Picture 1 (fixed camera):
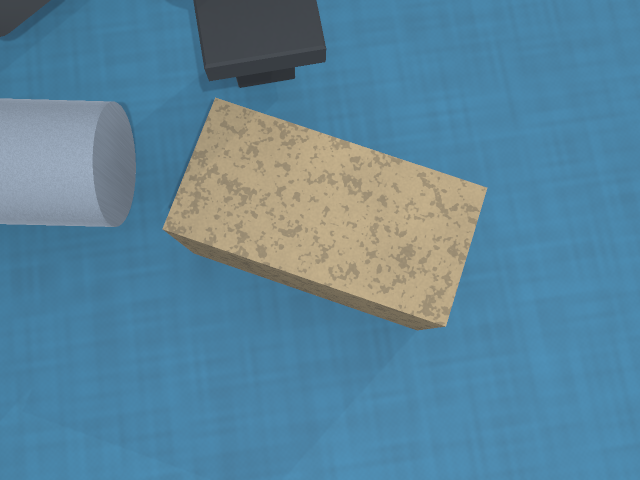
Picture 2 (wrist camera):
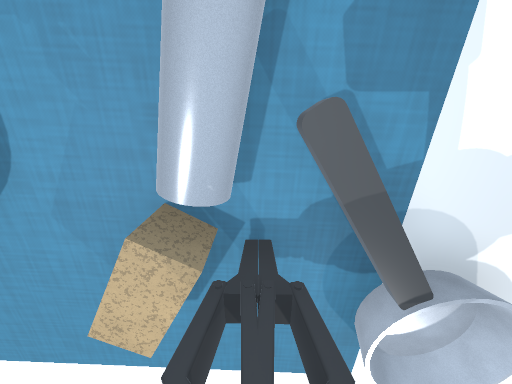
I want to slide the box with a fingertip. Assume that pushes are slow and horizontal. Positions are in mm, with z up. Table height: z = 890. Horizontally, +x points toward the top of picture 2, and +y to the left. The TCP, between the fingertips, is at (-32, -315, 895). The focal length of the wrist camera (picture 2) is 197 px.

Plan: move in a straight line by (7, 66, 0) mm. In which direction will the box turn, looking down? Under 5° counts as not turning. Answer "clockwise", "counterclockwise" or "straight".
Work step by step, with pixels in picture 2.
The push goes from (258, 251) to (167, 243).
In picture 2, it goes mostly left.
The center of mass is at (158, 278). Projected to the push's height, it's at (168, 261).
The push's line passes above the center of mass.
Pushing left, above the center of mass, turns it counterclockwise.
Answer: counterclockwise

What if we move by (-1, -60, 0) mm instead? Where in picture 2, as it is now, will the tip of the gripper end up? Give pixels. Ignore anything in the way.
(340, 253)

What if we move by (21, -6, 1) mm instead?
(267, 227)

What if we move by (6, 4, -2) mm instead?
(252, 243)

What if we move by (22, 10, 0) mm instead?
(243, 225)

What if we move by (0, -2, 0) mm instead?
(260, 251)
